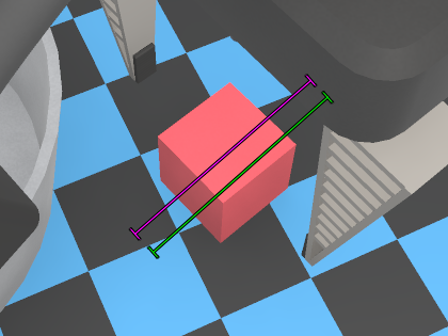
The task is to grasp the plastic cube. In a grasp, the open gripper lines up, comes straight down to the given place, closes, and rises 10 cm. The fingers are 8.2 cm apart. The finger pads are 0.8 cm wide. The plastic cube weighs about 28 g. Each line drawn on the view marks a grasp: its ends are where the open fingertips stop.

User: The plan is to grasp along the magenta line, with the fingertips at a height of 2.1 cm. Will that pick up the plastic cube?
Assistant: Yes
